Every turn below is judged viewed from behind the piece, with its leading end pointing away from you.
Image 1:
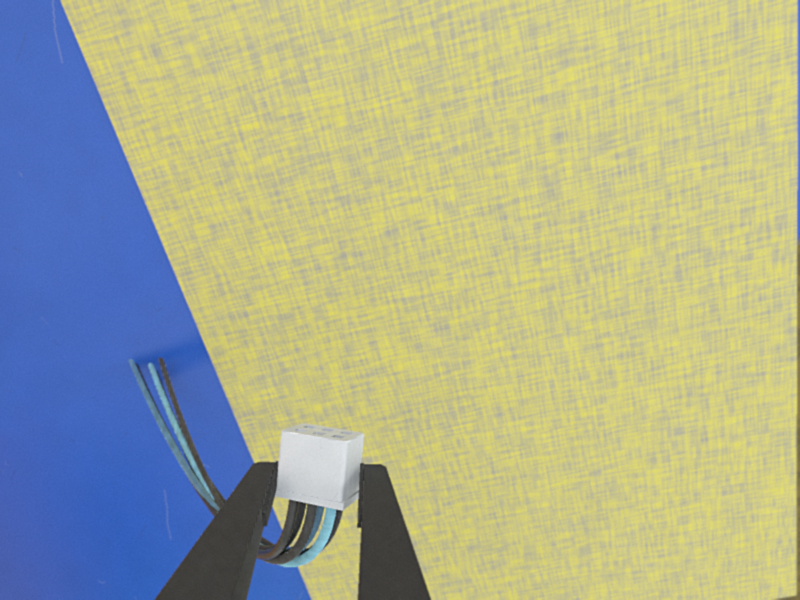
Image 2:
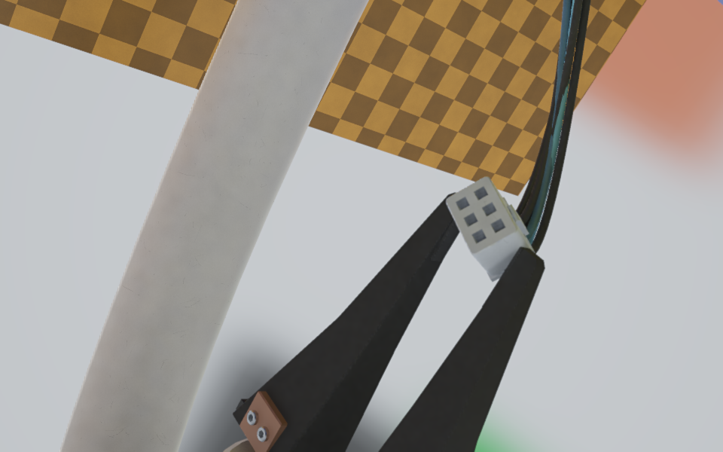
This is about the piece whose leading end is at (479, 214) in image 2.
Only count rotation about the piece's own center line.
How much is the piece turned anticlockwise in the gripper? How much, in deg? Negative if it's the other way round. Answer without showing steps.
20
